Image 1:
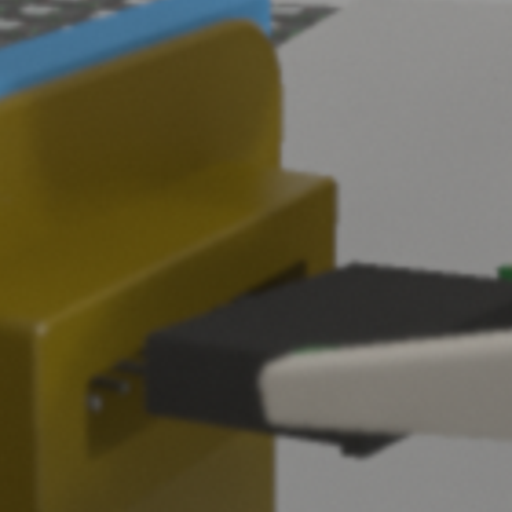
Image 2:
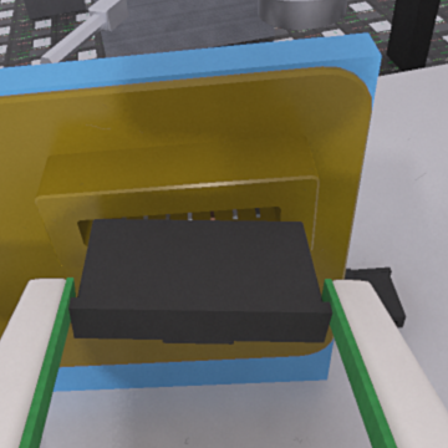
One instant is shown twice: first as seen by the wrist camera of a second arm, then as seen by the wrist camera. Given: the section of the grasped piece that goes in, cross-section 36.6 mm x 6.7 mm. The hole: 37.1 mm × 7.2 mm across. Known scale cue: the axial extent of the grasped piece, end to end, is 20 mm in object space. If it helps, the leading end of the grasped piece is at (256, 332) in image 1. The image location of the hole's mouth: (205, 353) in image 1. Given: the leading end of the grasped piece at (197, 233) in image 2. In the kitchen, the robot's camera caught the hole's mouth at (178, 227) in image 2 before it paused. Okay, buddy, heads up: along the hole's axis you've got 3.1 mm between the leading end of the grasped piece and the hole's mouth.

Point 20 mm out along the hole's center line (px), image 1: (419, 397)
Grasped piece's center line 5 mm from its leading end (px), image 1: (307, 339)
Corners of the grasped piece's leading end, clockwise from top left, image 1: (142, 333), (353, 260), (352, 330), (142, 416)
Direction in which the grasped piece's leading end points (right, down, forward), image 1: [-0.82, -0.12, 0.56]
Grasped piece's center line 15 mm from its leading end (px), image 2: (198, 300)
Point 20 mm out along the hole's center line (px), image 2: (178, 320)
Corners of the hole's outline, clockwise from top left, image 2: (76, 220), (281, 206), (280, 233), (84, 246)
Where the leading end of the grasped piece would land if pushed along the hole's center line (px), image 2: (196, 220)
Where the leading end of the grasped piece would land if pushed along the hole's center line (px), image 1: (224, 326)
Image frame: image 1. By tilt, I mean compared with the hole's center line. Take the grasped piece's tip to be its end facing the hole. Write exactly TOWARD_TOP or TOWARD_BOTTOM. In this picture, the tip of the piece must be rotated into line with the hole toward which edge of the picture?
TOWARD_TOP
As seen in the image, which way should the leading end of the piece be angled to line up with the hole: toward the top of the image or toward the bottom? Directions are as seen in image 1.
top
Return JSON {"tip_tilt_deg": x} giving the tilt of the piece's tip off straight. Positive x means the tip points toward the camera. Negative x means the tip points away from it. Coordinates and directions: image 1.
{"tip_tilt_deg": -2}
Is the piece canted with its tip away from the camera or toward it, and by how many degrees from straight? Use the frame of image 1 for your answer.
Tip away from the camera, 2°
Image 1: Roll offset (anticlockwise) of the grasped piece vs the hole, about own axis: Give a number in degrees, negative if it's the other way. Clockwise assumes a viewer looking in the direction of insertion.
-6
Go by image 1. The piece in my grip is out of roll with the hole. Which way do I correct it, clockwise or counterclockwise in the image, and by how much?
Counterclockwise, by 6°.
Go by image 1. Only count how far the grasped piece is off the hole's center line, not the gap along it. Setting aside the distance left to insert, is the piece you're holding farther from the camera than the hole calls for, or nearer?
Farther
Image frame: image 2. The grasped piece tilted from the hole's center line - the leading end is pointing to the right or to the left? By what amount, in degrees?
Right, 1°
